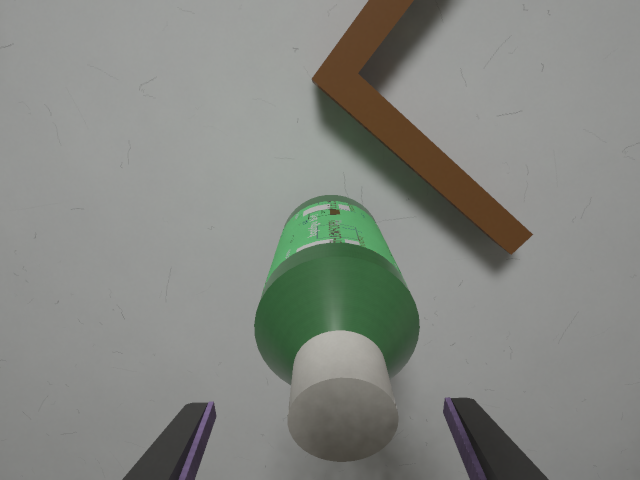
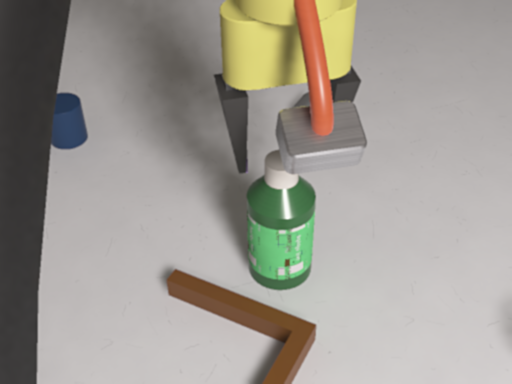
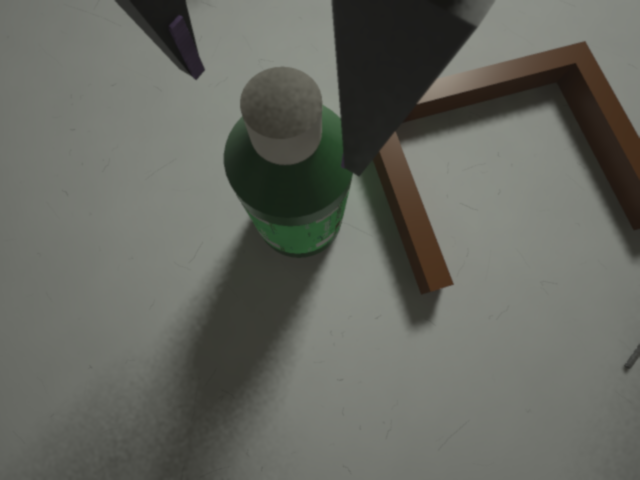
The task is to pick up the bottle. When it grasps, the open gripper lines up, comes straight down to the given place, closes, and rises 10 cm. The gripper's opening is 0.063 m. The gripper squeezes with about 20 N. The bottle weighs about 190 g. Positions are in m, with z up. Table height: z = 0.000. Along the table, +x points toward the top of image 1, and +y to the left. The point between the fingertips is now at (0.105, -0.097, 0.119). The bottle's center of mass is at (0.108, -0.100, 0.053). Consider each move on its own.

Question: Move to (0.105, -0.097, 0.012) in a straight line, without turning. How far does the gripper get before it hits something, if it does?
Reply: About 0.030 m

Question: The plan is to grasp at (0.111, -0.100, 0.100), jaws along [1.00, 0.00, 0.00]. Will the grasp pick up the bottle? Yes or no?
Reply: Yes

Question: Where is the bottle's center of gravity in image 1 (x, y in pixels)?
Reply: (333, 284)

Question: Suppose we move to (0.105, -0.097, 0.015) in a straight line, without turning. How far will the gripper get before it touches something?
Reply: About 0.030 m

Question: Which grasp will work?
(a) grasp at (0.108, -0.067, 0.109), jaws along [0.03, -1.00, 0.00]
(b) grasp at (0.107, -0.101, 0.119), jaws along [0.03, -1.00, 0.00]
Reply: (b)

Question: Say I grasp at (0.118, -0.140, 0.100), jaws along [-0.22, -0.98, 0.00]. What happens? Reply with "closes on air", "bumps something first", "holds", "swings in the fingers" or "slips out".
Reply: bumps something first

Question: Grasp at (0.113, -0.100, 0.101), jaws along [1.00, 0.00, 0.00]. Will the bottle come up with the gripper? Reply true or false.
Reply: true

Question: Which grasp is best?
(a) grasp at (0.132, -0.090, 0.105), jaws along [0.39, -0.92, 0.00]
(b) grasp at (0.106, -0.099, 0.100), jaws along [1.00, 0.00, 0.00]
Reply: (b)

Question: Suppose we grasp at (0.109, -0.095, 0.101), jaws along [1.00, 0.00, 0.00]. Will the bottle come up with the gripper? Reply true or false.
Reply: true

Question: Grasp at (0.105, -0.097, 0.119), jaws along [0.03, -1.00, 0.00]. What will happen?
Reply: It's held firmly, and lifts cleanly.
